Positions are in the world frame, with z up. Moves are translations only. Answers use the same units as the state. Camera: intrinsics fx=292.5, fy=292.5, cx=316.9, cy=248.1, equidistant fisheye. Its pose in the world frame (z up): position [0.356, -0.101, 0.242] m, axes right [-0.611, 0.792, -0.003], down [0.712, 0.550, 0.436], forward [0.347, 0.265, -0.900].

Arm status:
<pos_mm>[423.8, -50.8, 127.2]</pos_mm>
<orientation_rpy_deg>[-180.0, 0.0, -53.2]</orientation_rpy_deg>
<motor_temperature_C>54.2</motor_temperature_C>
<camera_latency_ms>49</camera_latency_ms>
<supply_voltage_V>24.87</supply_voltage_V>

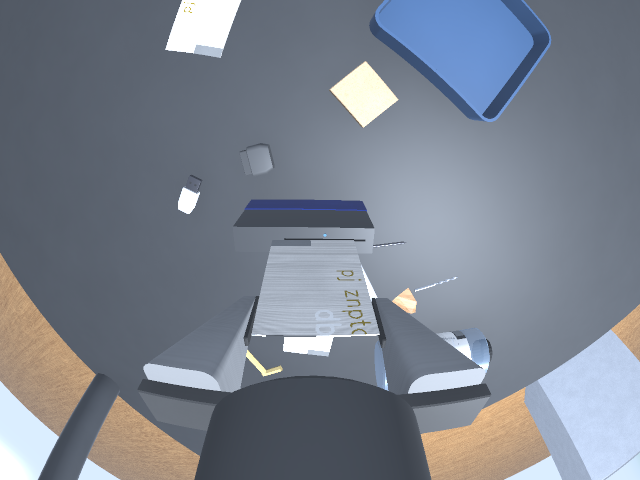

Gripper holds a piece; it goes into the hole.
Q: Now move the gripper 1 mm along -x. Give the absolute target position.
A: [422.8, -50.8, 127.2]

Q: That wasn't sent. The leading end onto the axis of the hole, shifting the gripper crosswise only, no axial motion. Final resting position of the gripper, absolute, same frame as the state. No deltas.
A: [419.7, -44.1, 127.2]

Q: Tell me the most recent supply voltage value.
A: 24.87 V
